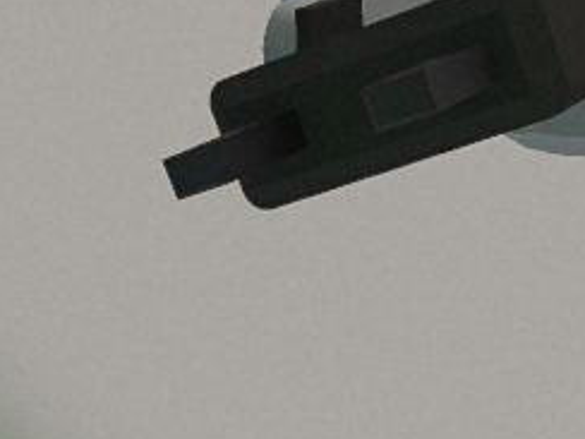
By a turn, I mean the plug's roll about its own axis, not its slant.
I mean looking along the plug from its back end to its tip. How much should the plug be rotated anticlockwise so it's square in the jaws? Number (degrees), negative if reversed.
19
